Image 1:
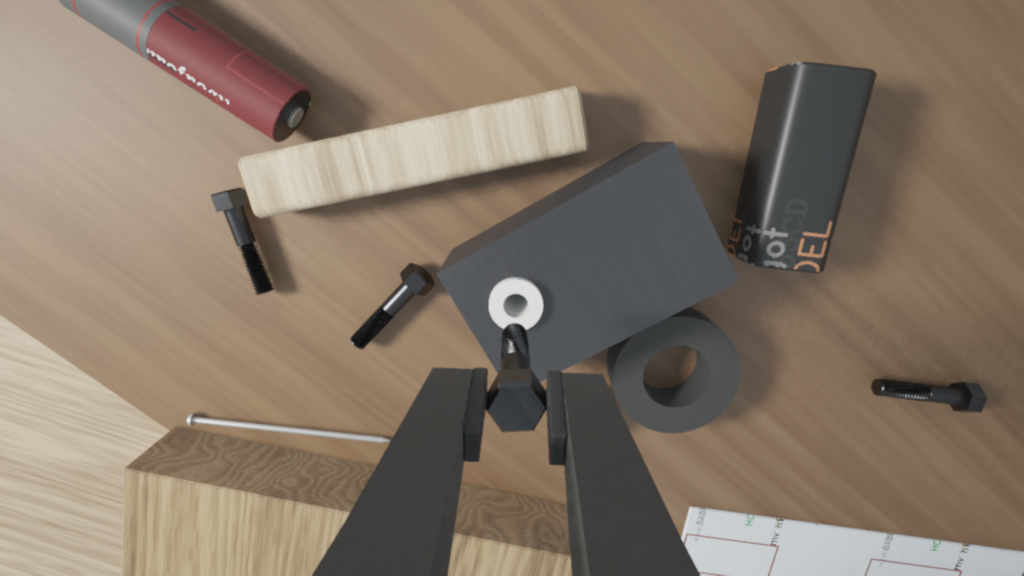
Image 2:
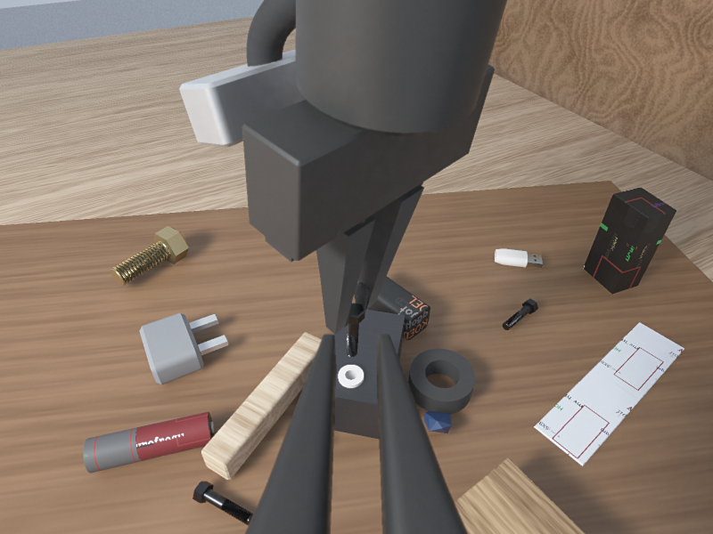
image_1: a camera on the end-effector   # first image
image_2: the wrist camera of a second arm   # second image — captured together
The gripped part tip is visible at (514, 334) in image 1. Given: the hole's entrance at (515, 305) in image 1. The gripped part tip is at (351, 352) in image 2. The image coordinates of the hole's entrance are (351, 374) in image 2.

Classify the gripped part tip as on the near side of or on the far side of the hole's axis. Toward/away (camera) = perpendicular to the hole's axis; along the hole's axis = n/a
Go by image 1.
Far side

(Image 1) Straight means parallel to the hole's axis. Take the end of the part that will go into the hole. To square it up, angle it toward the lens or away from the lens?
Away from the lens

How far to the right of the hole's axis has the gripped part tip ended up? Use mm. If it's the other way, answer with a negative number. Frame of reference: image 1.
0

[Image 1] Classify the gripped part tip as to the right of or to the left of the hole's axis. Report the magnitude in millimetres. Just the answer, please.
0 mm
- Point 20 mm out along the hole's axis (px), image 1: (514, 332)
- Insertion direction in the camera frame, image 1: [0.02, -0.26, 0.96]
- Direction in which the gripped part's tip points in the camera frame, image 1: [-0.01, -0.29, 0.96]
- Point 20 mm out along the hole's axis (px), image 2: (350, 351)
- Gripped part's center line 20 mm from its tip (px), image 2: (353, 327)
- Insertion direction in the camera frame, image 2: [-0.01, 0.75, 0.66]
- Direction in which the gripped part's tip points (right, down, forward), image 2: [-0.04, 0.75, 0.66]
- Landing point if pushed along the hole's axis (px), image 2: (351, 375)
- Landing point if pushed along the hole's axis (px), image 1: (515, 308)
